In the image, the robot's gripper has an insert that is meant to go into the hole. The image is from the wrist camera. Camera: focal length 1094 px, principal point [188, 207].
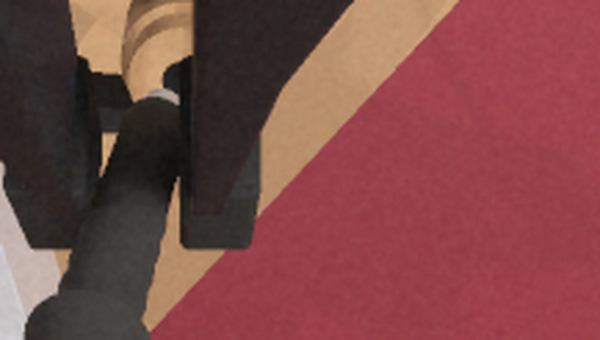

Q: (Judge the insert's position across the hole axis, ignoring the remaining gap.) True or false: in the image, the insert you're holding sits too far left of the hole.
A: True
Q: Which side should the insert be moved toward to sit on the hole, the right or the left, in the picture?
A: right
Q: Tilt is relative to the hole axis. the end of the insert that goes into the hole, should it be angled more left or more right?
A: left
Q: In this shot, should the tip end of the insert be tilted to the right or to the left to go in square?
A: It should be tilted to the left.
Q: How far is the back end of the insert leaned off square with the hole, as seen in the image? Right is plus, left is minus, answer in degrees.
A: -6°
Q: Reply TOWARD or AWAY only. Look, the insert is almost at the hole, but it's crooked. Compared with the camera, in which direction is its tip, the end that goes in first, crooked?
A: TOWARD
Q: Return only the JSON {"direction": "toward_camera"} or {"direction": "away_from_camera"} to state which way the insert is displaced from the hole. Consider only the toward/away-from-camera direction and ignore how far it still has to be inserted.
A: {"direction": "toward_camera"}
